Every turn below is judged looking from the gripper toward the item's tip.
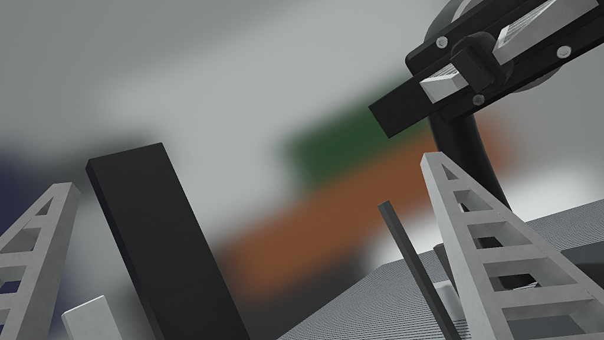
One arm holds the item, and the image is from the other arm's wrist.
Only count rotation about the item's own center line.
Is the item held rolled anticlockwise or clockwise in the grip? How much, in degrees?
7° clockwise
